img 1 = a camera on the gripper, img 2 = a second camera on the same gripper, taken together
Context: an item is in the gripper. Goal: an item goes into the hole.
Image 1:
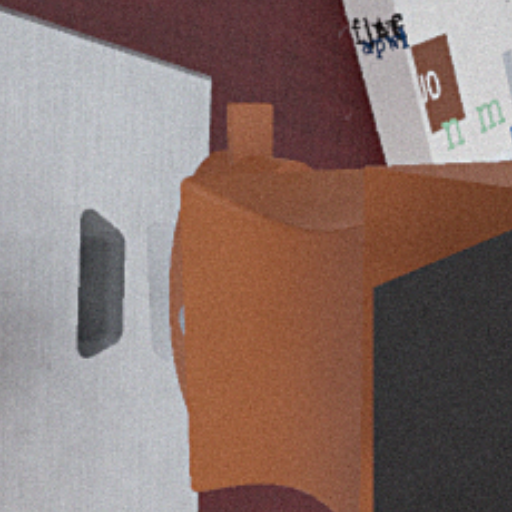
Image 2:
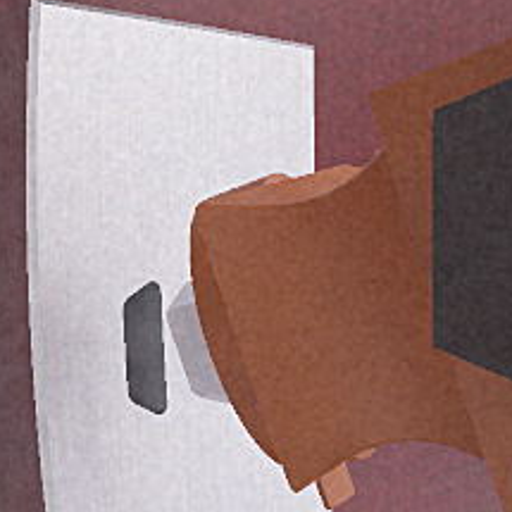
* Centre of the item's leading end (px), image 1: (164, 287)
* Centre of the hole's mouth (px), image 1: (101, 285)
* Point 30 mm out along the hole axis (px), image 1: (317, 279)
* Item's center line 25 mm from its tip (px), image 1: (335, 334)
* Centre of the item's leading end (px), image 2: (189, 349)
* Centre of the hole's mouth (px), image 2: (144, 349)
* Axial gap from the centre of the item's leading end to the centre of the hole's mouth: 9.2 mm
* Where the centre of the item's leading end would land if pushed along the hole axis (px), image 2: (141, 346)
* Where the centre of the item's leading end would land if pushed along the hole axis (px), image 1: (104, 289)

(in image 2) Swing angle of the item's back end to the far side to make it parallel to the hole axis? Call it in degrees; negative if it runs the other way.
-3

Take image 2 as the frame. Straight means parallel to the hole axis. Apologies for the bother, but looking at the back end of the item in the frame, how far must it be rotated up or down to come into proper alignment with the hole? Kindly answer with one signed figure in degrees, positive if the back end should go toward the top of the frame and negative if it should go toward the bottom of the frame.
-11°

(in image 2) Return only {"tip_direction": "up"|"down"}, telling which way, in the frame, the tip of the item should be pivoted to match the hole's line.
{"tip_direction": "up"}

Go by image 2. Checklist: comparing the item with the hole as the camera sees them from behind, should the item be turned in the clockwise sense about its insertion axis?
Yes

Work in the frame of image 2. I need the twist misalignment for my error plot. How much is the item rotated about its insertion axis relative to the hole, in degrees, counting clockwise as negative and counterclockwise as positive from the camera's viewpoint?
13°
